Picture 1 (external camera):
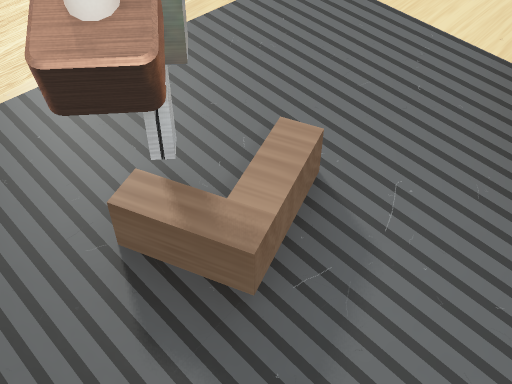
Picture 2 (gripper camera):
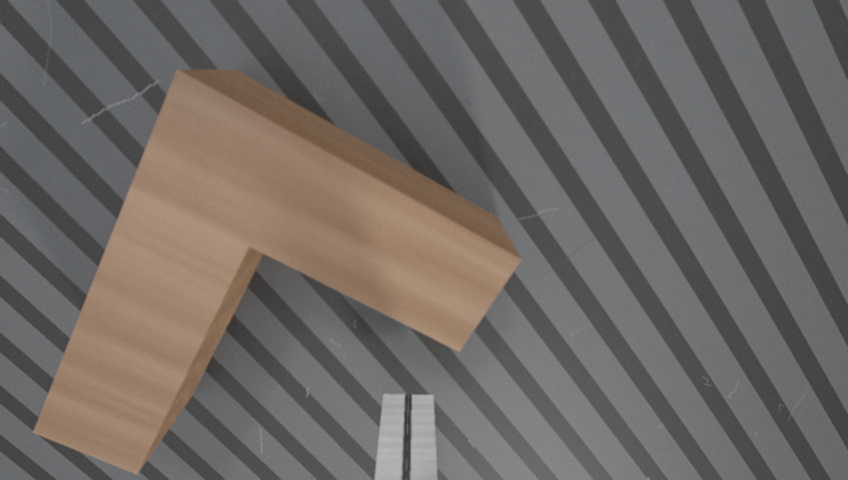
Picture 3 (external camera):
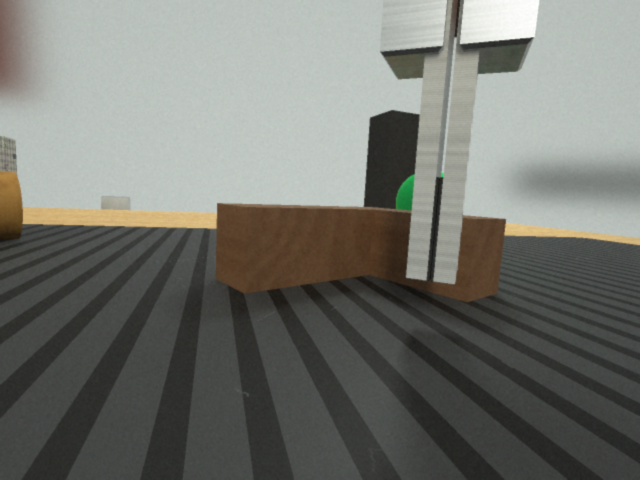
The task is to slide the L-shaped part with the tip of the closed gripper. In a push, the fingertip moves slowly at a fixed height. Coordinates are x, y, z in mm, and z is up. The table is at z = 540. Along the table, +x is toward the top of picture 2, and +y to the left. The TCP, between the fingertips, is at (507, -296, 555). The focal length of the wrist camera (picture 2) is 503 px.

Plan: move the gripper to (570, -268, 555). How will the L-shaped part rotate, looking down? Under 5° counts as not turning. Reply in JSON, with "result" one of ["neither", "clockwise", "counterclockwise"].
{"result": "counterclockwise"}

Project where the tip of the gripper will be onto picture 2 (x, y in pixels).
(276, 182)
